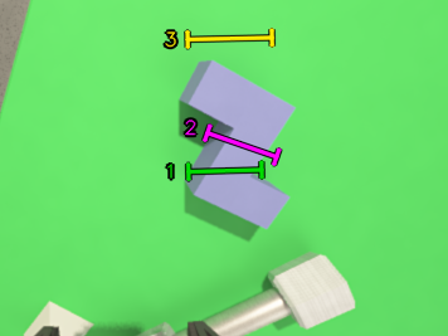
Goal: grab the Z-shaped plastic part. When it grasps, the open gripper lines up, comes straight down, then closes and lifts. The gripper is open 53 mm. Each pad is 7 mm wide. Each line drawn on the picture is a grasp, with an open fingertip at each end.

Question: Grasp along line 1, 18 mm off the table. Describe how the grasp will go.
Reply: It's held firmly, and lifts cleanly.
